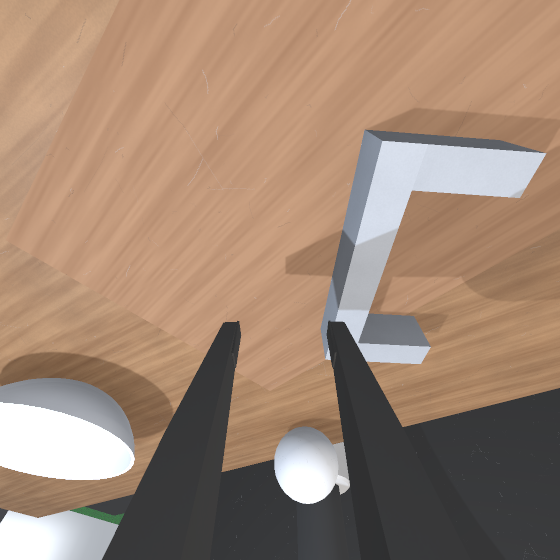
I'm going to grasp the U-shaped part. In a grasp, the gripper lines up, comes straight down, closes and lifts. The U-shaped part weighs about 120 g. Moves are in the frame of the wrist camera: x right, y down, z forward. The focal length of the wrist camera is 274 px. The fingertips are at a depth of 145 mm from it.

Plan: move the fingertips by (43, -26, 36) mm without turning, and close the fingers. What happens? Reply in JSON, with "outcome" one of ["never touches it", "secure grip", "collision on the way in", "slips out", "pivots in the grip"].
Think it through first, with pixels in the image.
Open fingertips: (313, 279) and (383, 279)
Their height above the table: 6 mm
Way in: clear.
The fingers overlap it by 24 mm from their tips.
Width at the pads: 19 mm
Once gripped, the pads press on it head-on.
Weight: about 120 g
Center of mass: (380, 267), 21 mm horizontally from the middle of where it's gripped
The pads can hold that.
Answer: {"outcome": "secure grip"}
